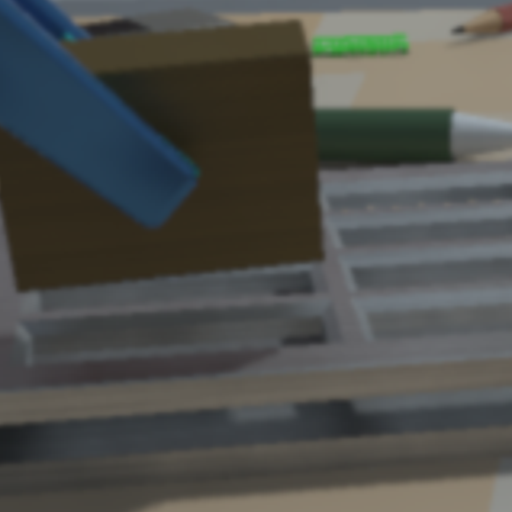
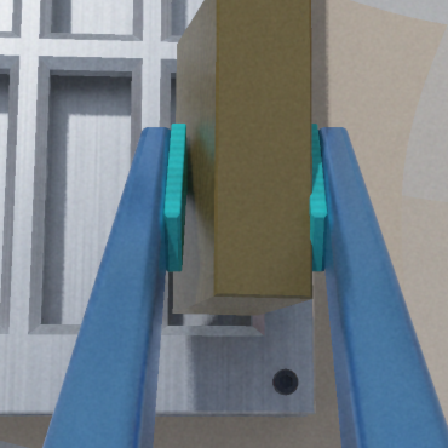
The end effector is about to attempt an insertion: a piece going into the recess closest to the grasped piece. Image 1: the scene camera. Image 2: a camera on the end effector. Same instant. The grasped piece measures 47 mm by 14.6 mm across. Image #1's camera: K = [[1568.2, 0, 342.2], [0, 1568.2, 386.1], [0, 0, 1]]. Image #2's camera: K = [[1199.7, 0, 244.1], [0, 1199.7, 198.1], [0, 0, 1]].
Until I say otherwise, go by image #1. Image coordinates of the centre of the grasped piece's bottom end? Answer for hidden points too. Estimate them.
(171, 256)
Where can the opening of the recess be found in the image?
(176, 331)
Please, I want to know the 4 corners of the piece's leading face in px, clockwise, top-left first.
(24, 251), (313, 221), (322, 262), (19, 293)
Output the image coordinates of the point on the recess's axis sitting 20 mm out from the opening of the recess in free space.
(167, 211)
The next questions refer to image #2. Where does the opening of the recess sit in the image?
(211, 194)
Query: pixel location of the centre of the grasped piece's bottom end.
(216, 178)
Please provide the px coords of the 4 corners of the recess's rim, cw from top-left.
(170, 69), (252, 71), (253, 324), (167, 324)
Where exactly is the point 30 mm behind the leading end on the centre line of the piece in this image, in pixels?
(258, 142)
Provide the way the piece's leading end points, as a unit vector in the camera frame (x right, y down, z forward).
[-0.23, 0.17, 0.96]
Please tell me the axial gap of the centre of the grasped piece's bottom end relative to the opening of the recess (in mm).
12.7 mm
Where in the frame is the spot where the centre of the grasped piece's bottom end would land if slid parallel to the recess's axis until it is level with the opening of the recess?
(212, 194)
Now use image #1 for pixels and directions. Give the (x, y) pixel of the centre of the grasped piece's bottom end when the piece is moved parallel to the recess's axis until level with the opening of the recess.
(177, 331)
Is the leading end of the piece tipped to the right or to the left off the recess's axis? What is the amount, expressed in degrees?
Right, 2 deg
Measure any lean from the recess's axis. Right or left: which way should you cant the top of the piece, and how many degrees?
Right, 2 degrees
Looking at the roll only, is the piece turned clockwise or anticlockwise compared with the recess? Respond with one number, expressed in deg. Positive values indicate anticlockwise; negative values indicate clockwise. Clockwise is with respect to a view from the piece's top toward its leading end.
0
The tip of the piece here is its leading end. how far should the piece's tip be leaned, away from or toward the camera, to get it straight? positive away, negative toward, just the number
-9°
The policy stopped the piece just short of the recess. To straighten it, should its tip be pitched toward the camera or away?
Its tip should be pitched toward the camera.
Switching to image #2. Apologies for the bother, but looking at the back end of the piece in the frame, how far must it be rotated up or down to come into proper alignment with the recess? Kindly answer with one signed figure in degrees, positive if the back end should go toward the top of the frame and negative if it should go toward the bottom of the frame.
+2°
